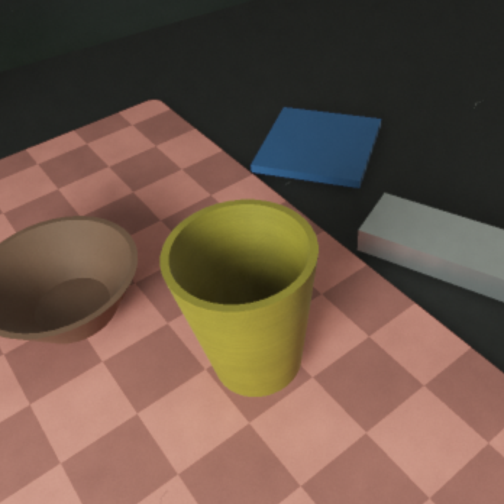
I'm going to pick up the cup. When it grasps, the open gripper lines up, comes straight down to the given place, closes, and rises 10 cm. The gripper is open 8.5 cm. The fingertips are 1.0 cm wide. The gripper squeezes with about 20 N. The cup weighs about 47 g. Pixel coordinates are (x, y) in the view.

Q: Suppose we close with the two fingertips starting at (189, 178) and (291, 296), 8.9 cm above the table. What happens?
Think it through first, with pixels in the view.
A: Way in: clear.
Between the pads: nothing. They close 0.9 cm short of it.
Answer: The fingers miss it, and close on air.
